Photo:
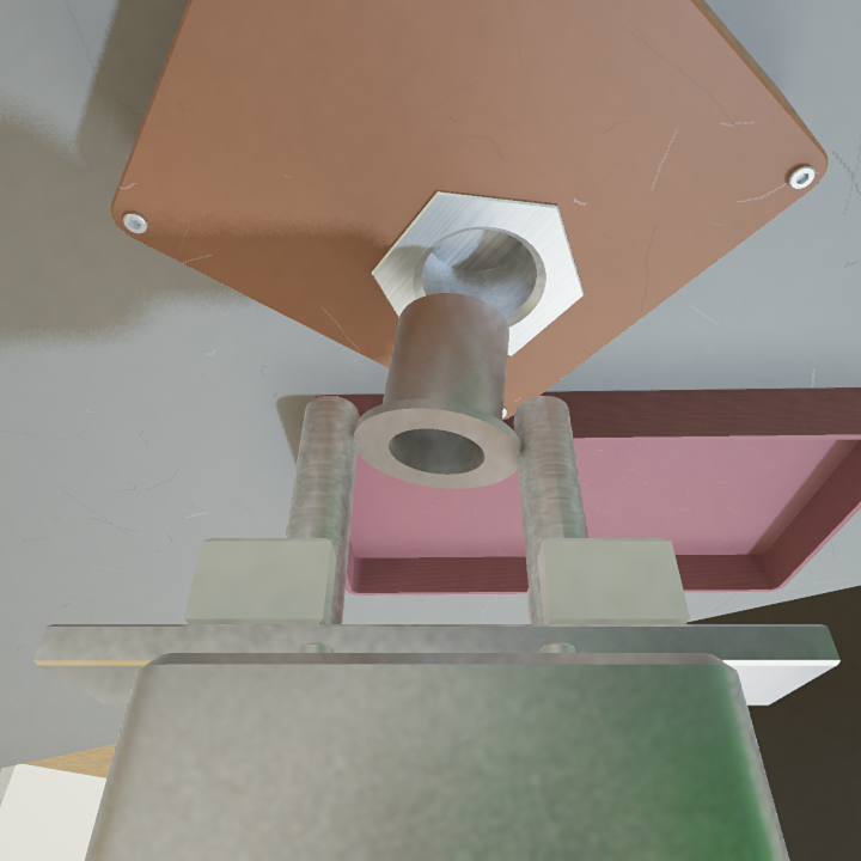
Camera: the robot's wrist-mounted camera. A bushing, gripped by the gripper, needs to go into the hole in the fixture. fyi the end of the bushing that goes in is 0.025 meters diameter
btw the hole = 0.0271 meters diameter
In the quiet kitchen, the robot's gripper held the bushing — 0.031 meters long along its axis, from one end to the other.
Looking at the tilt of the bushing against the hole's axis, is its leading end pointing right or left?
Right

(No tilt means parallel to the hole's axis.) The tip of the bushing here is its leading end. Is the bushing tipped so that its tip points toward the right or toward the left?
Its tip points toward the right.

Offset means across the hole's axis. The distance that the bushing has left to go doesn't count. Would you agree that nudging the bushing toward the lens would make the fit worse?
No

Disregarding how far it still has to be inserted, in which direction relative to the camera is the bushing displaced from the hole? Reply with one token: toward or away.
away

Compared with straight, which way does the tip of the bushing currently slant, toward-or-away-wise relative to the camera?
Toward the camera

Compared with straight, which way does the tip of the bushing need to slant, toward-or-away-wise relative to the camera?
Away from the camera
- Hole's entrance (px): (479, 285)
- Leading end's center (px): (453, 331)
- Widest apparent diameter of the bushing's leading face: 112 px
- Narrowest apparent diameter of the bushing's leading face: 70 px
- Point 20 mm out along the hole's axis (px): (483, 344)

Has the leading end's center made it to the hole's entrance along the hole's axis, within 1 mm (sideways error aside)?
No
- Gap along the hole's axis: 13.6 mm
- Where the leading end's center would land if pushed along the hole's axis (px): (452, 292)
